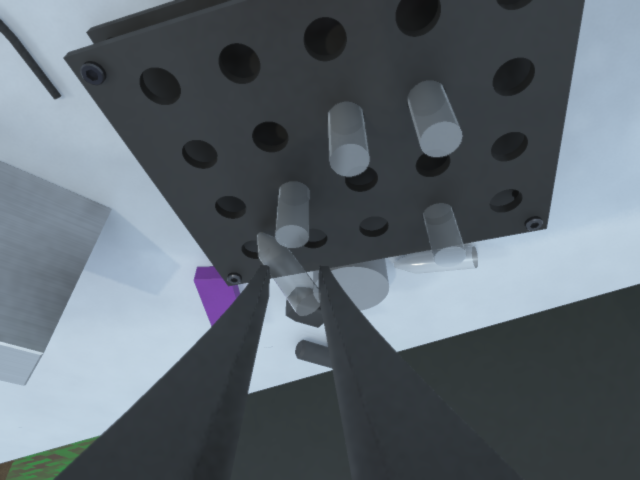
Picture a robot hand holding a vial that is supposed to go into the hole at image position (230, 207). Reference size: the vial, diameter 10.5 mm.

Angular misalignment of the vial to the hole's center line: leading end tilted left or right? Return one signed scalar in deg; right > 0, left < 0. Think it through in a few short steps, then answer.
Leading end at [260, 234]
30 mm back along its center line: [299, 289]
If it were straight, that would be at [252, 301]
The difference has a component of 44.9 px right
At about 3.04 px/mm, that's 44.9 / 3.04 = 14.8 mm
Its back end leans asin(14.8 / 30) = 30° that way, so its leading end points left
Answer: -30
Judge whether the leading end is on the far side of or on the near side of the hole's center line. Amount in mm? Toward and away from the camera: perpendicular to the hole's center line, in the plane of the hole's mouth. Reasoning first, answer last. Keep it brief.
Leading end at [260, 234], hole at [230, 207]
Gap along the axis ≈ 1.8 mm
Pushed straight in, it lands at [260, 231]
Its miss has a component of 18.6 px to the far side
Scale that way ≈ 1.93 px/mm
Offset = 18.6 / 1.93 = 9.6 mm
Answer: 9.6 mm to the far side
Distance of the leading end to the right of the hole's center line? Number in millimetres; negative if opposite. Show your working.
Leading end at [260, 234], hole at [230, 207]
Gap along the axis ≈ 1.8 mm
Pushed straight in, it lands at [260, 231]
Its miss has a component of 33.1 px right
Scale that way ≈ 2.78 px/mm
Offset = 33.1 / 2.78 = 11.9 mm
Answer: 11.9
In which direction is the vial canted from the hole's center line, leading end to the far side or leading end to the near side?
Far side
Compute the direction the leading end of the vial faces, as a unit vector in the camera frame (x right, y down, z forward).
[-0.52, -0.61, 0.60]
